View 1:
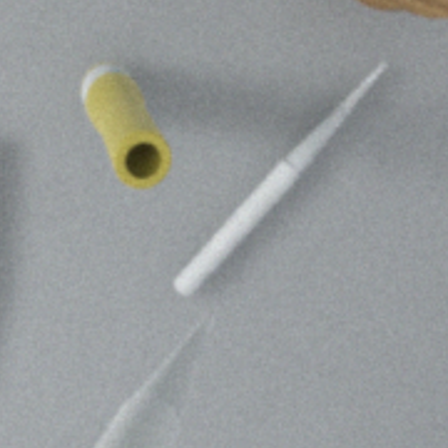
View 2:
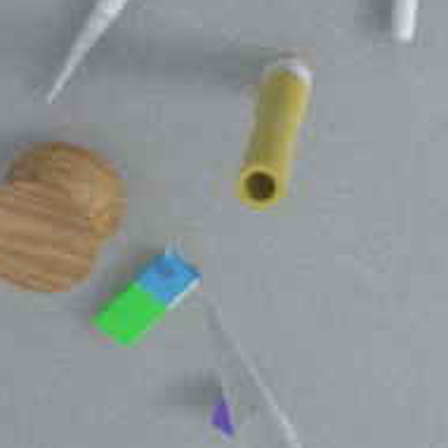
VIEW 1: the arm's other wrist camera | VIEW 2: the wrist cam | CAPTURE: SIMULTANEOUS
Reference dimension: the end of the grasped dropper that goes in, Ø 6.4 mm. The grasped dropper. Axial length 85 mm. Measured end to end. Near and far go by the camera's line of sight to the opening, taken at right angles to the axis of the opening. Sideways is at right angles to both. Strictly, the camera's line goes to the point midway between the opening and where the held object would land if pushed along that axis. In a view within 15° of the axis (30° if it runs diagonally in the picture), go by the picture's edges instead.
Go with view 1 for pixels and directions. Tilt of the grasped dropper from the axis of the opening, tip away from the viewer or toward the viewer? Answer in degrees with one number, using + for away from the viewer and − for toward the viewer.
+12

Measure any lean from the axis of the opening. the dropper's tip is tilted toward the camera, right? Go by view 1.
no

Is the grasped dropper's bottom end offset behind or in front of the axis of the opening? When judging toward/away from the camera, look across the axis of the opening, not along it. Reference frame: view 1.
behind

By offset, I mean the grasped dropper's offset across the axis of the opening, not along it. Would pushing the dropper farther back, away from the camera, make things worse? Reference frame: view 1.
Yes

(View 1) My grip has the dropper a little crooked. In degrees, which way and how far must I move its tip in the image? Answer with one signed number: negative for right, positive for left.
18°

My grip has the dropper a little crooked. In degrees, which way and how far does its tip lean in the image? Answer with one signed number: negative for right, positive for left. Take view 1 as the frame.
-18°
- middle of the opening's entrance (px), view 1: (143, 160)
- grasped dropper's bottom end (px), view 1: (210, 315)
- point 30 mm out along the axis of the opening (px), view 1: (162, 200)
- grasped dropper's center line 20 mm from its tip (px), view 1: (180, 368)
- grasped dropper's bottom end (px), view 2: (199, 290)
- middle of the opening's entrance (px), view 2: (260, 186)
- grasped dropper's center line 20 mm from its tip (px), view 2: (229, 359)
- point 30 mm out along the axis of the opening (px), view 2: (245, 247)
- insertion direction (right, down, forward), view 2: [0.00, -0.44, 0.90]
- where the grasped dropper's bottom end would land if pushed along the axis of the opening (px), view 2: (243, 152)
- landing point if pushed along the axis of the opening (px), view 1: (156, 202)
